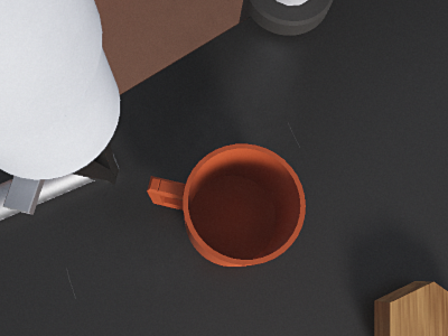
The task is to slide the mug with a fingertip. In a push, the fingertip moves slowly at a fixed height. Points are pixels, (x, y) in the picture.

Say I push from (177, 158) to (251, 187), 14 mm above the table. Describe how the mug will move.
It slides, and turns clockwise by about 45° (seen from above).
